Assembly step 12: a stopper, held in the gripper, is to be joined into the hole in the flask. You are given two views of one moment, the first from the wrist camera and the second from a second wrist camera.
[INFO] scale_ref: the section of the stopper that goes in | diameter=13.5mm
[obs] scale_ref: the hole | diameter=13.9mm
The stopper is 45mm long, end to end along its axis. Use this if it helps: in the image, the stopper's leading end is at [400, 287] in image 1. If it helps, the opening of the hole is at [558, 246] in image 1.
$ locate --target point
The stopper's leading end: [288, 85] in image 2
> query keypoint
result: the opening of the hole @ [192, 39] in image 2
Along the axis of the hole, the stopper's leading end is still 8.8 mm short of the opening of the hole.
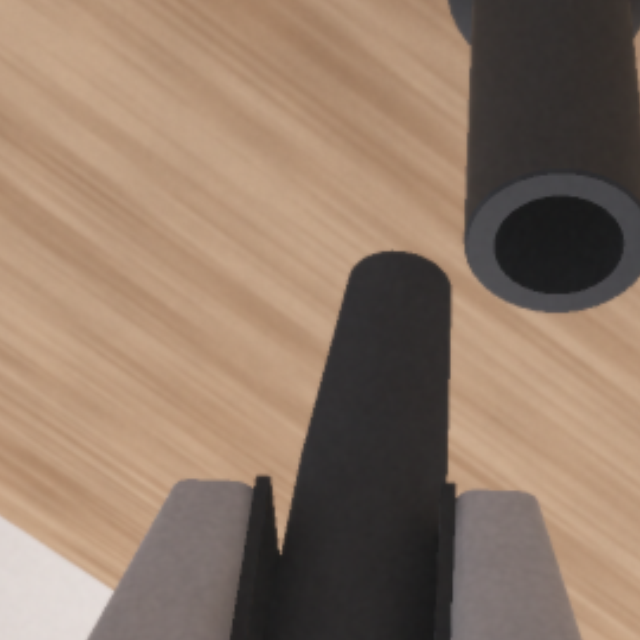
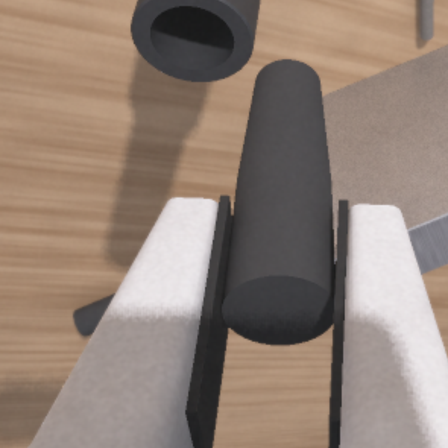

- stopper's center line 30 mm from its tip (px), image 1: [364, 536]
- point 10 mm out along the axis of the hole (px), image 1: [561, 311]
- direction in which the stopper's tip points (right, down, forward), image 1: [0.07, -0.79, 0.62]
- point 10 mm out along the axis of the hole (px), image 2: [183, 80]
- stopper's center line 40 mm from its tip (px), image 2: [280, 282]
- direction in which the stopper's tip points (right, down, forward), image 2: [-0.04, -0.68, 0.73]
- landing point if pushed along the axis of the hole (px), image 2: [291, 49]
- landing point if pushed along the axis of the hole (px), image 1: [404, 230]
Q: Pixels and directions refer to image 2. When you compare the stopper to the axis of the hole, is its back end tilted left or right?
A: right
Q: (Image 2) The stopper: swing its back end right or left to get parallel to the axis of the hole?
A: left
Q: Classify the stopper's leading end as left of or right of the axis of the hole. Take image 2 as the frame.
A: right
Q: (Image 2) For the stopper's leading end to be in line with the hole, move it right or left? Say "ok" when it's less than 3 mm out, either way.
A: left
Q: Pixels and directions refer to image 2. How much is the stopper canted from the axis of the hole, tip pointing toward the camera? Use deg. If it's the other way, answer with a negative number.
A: -5.0
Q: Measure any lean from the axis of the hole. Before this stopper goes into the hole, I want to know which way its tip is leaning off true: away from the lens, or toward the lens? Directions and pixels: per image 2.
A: Away from the lens
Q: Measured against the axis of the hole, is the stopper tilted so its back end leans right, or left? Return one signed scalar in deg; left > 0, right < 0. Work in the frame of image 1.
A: +3.1
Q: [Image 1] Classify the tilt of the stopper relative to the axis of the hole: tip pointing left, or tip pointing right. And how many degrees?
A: right, 3.1 degrees
